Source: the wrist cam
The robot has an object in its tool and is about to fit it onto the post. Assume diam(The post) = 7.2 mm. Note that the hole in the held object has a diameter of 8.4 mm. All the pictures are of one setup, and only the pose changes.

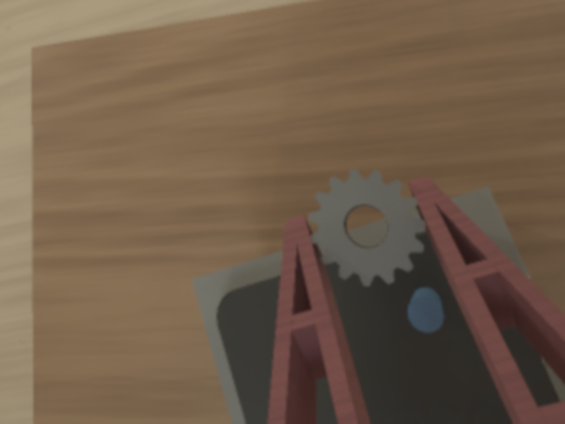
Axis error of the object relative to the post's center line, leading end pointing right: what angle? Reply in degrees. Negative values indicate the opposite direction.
-3.0

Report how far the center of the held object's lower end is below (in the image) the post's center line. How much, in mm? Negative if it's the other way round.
-18.0
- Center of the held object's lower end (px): (366, 226)
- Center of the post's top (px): (425, 314)

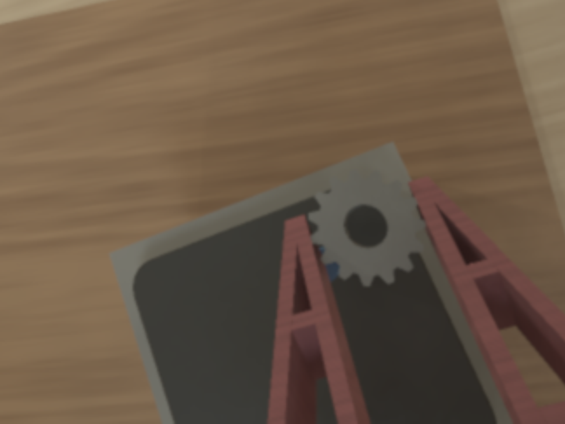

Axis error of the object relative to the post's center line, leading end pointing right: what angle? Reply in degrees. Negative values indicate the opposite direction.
0.0

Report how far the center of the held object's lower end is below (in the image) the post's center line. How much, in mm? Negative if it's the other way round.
-8.4
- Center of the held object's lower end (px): (366, 226)
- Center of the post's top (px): (321, 266)

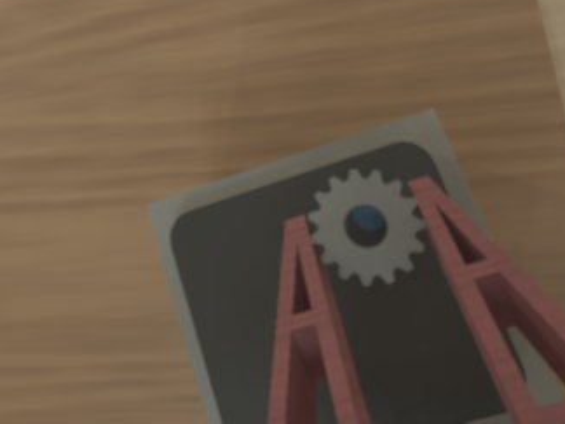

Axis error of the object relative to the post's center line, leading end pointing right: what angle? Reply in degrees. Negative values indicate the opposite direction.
-0.1

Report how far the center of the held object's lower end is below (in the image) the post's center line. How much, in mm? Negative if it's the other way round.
2.8
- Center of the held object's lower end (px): (366, 226)
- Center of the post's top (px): (369, 213)
